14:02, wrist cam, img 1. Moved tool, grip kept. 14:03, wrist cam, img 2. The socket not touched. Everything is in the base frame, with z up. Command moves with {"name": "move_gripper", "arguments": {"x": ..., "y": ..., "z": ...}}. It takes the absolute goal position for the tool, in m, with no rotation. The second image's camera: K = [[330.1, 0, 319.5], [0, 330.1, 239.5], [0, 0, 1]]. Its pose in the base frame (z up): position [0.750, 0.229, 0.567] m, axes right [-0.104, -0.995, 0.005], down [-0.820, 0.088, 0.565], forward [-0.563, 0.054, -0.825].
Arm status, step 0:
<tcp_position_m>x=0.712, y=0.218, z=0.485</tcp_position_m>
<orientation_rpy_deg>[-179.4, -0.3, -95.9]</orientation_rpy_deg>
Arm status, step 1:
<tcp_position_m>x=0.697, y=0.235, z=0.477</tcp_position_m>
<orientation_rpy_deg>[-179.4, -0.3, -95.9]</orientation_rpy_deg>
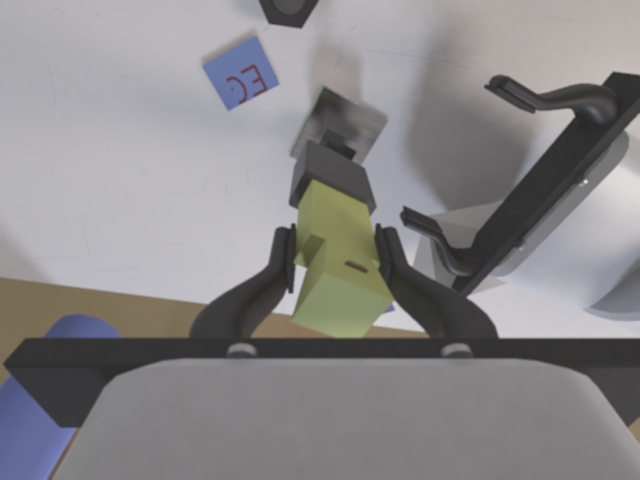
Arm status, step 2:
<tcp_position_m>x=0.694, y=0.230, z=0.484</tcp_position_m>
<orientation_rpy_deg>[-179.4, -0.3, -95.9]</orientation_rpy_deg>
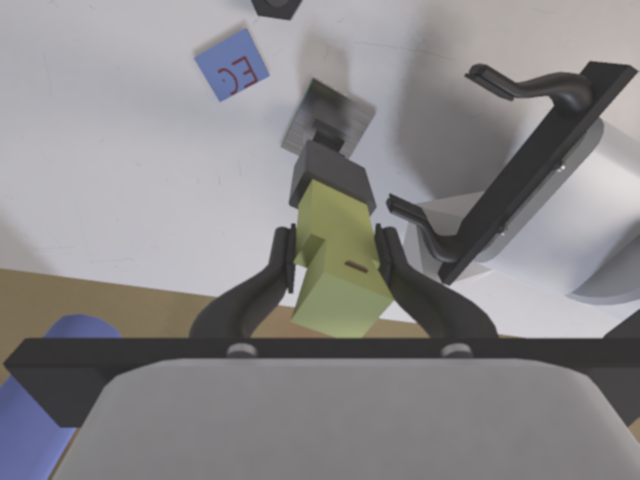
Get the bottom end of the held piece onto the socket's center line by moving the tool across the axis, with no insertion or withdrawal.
{"name": "move_gripper", "arguments": {"x": 0.694, "y": 0.230, "z": 0.484}}
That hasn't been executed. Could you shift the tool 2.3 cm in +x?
{"name": "move_gripper", "arguments": {"x": 0.717, "y": 0.230, "z": 0.484}}
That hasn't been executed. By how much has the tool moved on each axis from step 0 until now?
x=-0.018, y=0.012, z=-0.001
